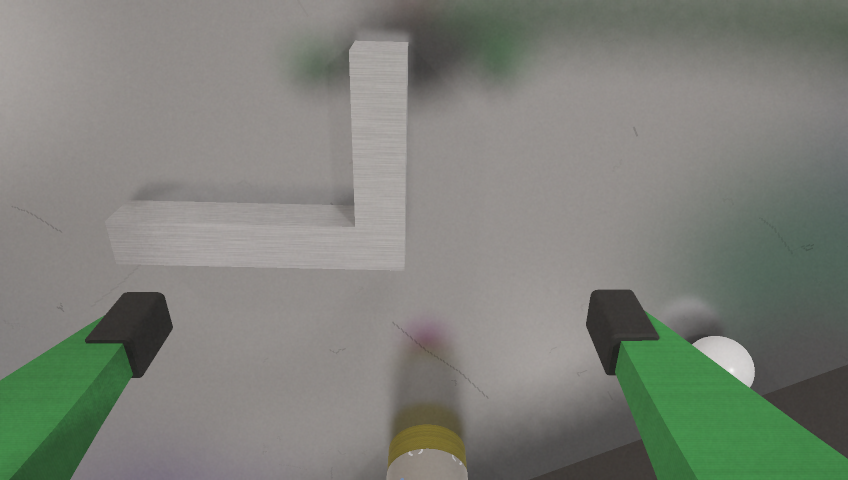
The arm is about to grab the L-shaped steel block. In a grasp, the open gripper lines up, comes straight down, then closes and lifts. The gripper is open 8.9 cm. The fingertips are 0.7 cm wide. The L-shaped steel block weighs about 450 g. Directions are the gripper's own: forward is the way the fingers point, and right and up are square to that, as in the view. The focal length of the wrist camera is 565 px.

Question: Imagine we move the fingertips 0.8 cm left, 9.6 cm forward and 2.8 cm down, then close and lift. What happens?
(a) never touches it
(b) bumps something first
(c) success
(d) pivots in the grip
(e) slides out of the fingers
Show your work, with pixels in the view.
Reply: Open fingertips: (264, 224) and (494, 223)
Their height above the table: 0.7 cm
Way in: a finger hits the L-shaped steel block at (252, 226).
Answer: b

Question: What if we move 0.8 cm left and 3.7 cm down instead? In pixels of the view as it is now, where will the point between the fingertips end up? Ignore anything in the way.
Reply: (351, 432)

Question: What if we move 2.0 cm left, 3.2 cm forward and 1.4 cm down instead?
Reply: (315, 284)

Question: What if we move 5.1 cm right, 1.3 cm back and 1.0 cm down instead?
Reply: (631, 387)

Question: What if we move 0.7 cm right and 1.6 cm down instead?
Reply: (412, 368)

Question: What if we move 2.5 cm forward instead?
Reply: (385, 252)

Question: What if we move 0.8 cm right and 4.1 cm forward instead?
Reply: (417, 222)

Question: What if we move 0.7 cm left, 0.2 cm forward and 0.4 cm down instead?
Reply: (346, 318)

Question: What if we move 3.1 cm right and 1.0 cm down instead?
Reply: (522, 346)
